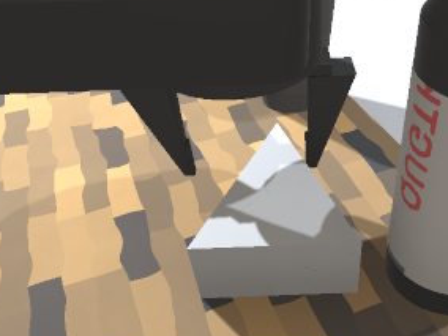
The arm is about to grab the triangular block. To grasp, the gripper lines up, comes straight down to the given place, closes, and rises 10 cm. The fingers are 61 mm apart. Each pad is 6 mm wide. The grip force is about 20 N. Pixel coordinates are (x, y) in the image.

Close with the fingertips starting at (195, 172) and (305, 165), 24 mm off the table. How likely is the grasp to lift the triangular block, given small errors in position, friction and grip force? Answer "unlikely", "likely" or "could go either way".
could go either way
